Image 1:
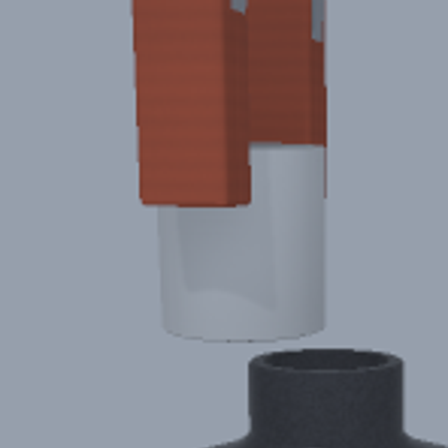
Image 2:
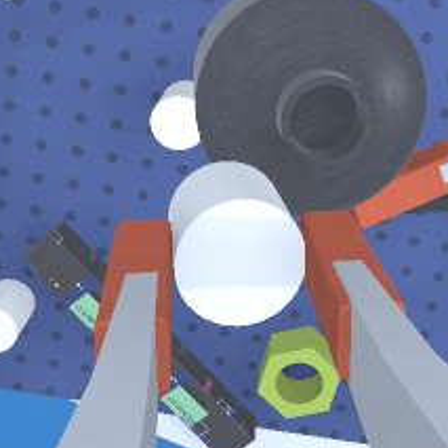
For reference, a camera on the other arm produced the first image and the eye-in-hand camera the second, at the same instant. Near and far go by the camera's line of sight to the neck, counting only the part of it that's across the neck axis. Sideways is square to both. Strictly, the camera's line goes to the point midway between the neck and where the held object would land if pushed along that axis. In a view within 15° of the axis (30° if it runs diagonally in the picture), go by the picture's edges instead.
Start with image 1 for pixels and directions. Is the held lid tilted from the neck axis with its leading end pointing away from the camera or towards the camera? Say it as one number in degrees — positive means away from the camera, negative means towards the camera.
3
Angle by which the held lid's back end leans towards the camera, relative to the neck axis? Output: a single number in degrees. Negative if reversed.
3
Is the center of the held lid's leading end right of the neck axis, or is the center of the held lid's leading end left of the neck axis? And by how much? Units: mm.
left, 11.7 mm
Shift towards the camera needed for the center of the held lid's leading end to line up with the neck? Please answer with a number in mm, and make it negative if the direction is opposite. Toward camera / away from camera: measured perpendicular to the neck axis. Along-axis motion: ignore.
28.6
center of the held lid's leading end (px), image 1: (245, 326)
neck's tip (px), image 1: (326, 359)
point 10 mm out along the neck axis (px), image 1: (325, 285)
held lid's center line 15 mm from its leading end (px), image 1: (242, 231)
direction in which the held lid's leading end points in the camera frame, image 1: [-0.02, 0.96, 0.27]
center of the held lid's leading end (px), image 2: (225, 216)
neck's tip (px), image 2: (327, 122)
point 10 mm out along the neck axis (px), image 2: (335, 133)
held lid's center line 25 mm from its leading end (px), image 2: (239, 257)
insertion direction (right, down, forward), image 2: [-0.16, -0.21, 0.96]
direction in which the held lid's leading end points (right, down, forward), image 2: [-0.22, -0.19, 0.96]
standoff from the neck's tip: 0.9 mm
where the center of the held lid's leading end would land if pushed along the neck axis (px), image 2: (225, 214)
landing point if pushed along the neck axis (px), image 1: (245, 332)
